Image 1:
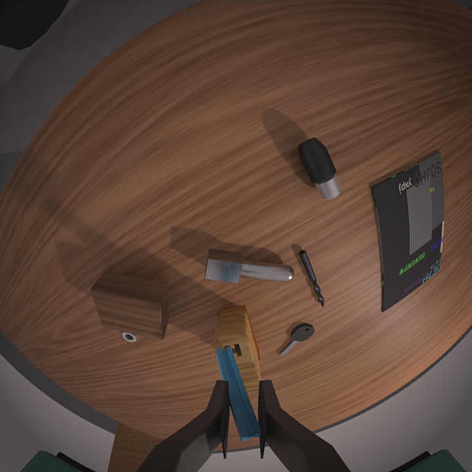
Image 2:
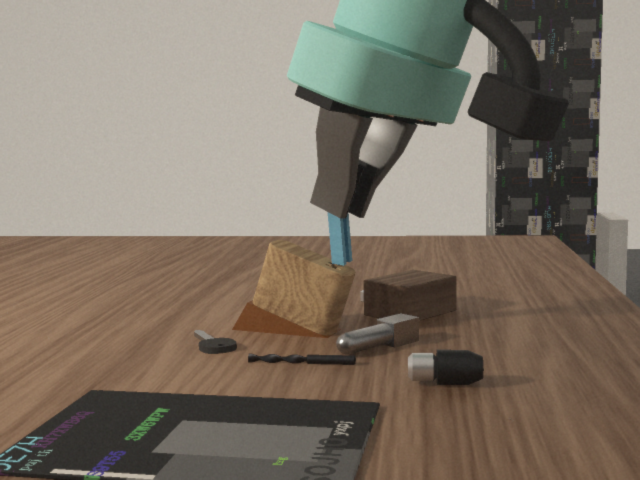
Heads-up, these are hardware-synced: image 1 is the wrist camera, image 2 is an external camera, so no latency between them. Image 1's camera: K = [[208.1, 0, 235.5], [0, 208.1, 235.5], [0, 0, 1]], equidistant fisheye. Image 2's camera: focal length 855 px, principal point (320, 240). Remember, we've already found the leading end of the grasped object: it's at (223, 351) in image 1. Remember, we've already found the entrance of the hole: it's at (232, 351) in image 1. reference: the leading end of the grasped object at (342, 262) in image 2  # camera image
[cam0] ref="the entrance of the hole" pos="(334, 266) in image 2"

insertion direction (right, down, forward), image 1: [0.02, -0.07, 1.00]
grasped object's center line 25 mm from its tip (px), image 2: (338, 223)
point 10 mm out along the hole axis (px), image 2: (339, 250)
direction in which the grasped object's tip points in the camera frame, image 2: [0.09, 0.94, 0.32]
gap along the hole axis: 2 mm
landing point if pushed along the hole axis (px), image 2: (341, 266)
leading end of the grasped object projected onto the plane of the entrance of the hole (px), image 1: (223, 349)
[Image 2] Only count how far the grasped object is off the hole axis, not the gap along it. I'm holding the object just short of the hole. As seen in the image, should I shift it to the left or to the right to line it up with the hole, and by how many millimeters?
To the left, 4 mm
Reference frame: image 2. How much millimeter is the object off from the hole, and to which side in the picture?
4 mm to the right
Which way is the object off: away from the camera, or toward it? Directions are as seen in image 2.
away
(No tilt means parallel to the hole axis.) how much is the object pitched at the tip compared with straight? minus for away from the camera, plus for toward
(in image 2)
-6°
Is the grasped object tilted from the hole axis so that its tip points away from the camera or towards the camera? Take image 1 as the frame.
towards
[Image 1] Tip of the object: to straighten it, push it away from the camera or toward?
Away
